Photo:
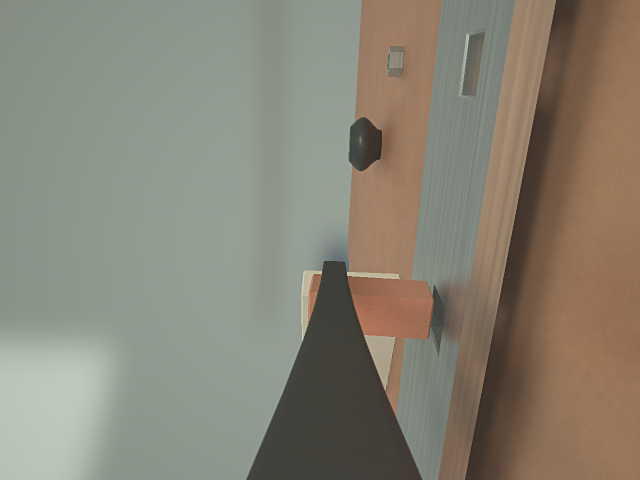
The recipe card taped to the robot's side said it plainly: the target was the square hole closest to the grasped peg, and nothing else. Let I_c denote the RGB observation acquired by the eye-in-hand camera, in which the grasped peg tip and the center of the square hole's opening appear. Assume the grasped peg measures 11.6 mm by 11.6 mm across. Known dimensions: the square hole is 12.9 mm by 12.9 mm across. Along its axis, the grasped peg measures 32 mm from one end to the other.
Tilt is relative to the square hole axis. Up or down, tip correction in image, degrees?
Up 2°

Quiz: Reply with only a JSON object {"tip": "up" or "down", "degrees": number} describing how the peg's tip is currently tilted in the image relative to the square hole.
{"tip": "down", "degrees": 2}

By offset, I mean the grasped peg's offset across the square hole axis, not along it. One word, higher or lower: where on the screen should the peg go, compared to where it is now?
lower

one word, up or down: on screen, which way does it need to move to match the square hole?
down
